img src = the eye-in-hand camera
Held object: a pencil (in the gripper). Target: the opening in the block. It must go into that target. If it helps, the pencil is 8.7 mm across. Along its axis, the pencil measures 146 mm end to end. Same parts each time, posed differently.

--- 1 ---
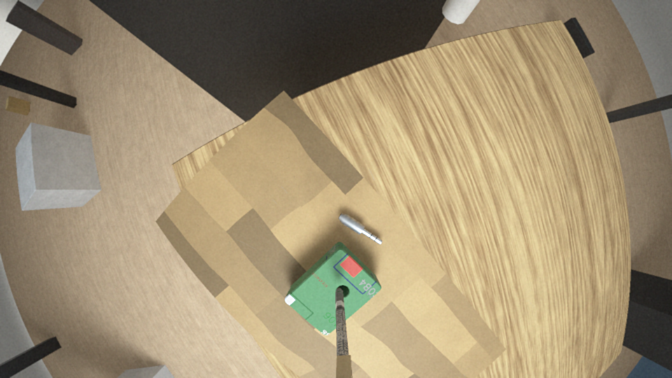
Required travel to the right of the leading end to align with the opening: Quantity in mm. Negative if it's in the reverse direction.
4.0

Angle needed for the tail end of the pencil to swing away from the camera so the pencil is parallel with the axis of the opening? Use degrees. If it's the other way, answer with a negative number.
-2

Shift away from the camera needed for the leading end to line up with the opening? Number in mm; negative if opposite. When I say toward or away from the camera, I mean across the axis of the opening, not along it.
7.4

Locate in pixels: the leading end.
[338, 287]

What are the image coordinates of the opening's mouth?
[342, 291]

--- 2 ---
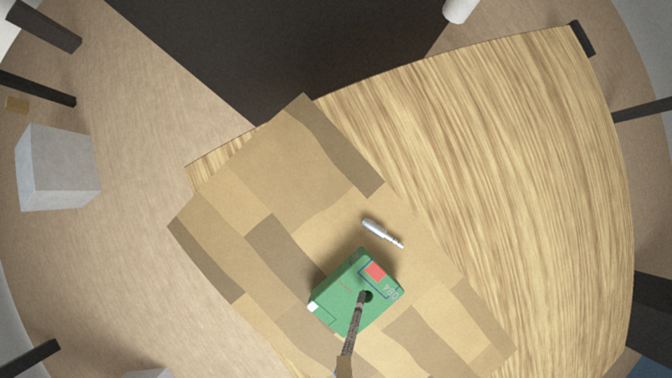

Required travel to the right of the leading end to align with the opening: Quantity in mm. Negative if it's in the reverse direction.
1.0

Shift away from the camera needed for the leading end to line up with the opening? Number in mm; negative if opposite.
10.7

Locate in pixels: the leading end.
[363, 289]

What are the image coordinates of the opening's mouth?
[366, 296]

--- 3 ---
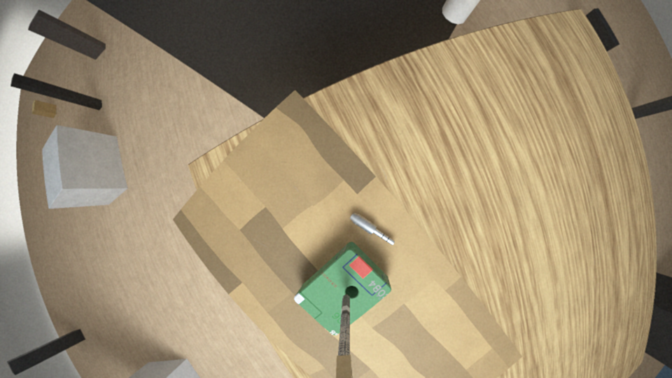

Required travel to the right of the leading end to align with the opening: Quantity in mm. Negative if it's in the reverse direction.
6.0

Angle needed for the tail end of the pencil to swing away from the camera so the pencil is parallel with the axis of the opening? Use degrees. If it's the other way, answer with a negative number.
2

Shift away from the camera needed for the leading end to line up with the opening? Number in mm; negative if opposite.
-2.5

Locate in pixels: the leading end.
[346, 294]

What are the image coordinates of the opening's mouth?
[351, 292]

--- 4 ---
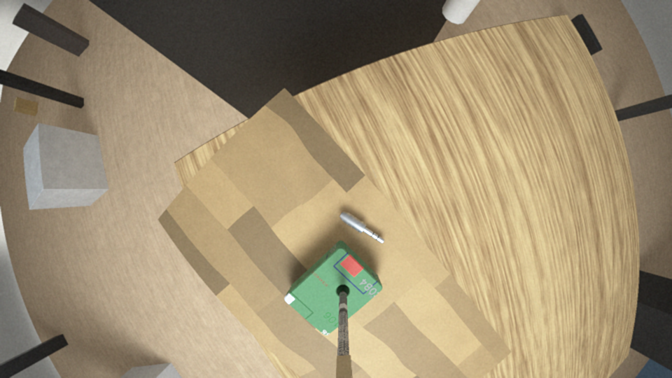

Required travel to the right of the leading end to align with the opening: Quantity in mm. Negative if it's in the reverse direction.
0.0

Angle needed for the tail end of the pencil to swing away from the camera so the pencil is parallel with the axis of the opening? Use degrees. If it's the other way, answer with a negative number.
0

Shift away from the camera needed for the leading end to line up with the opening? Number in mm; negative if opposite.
0.0

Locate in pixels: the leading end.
[342, 291]

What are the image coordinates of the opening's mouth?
[342, 290]

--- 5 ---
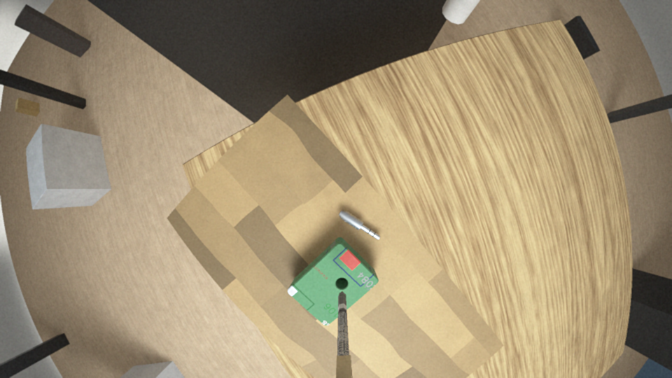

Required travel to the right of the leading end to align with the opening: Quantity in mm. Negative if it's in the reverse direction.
-0.2

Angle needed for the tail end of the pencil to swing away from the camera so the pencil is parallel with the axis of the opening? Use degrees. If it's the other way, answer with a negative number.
0

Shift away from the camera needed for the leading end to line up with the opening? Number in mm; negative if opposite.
0.0

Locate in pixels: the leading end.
[342, 291]

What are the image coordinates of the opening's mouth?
[341, 283]

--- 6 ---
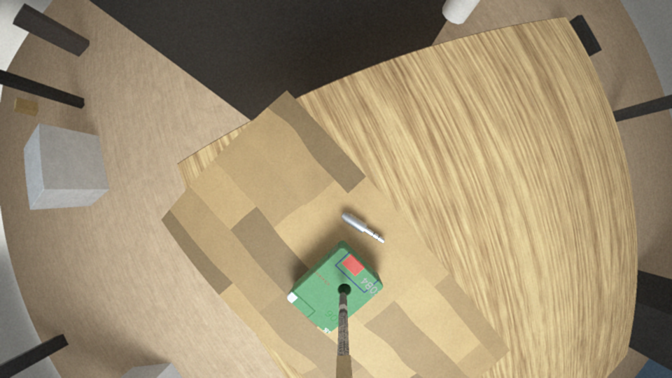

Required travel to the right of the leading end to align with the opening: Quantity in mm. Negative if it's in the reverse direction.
1.8

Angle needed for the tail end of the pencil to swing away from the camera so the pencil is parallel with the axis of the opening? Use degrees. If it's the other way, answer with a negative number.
1

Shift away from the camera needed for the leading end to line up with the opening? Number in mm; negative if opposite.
-0.1

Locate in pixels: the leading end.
[342, 292]

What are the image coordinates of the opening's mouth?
[344, 289]

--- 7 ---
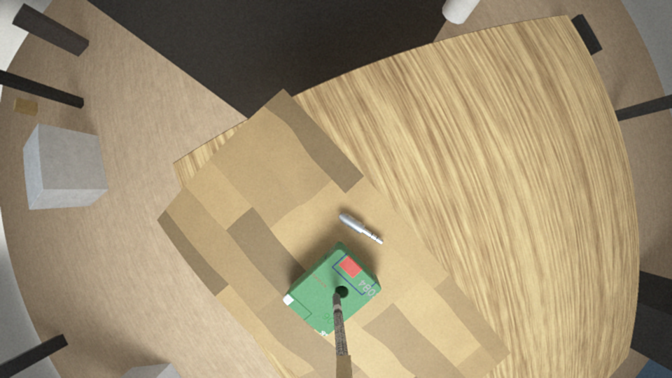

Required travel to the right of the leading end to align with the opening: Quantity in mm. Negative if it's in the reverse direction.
6.8

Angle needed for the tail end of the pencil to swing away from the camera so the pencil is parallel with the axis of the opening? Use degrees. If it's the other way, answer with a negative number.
1

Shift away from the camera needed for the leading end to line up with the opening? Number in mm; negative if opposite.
-0.8

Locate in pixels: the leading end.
[335, 292]

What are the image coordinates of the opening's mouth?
[341, 291]

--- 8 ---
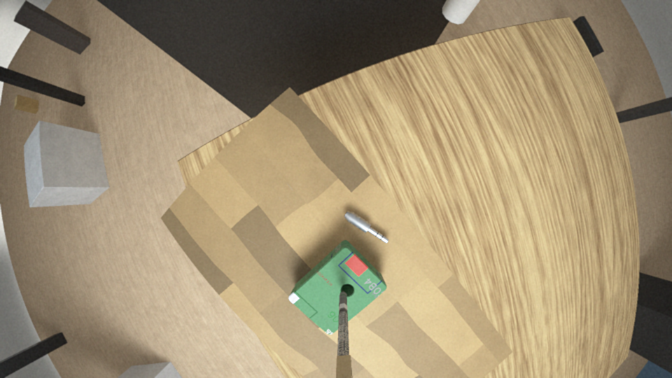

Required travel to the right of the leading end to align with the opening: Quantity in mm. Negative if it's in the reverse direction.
5.1

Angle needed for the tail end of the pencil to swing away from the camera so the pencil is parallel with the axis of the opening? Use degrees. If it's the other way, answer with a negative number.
0

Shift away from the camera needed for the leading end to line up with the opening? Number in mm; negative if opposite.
-0.3

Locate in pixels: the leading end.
[342, 291]

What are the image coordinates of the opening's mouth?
[347, 290]
